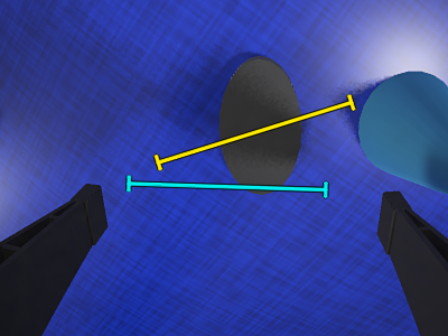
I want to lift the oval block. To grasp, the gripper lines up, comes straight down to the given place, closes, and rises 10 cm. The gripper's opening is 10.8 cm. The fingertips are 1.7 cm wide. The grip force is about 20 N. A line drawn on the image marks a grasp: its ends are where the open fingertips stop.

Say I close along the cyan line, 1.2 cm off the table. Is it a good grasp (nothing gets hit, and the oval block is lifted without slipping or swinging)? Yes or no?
No
